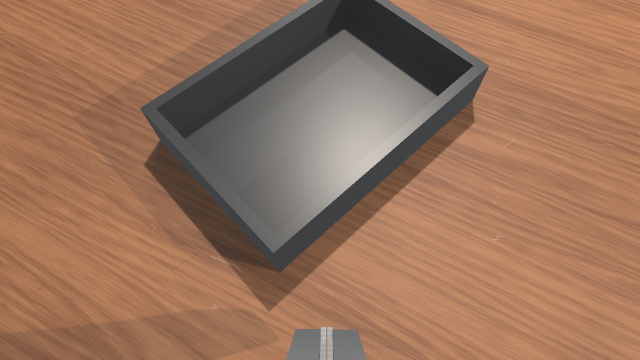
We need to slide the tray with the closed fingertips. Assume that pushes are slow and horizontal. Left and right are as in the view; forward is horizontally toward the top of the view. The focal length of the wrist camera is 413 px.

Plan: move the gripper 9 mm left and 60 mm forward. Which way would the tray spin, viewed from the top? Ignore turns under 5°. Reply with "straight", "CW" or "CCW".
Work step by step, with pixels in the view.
The push goes from (326, 340) to (298, 153).
In the view, it goes mostly up.
The center of mass is at (319, 109). Projected to the push's height, it's at (319, 96).
The push's line passes left of the center of mass.
Pushing up, left of the center of mass, turns it clockwise.
Answer: CW

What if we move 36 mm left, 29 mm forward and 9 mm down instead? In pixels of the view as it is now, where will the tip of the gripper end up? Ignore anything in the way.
(214, 251)
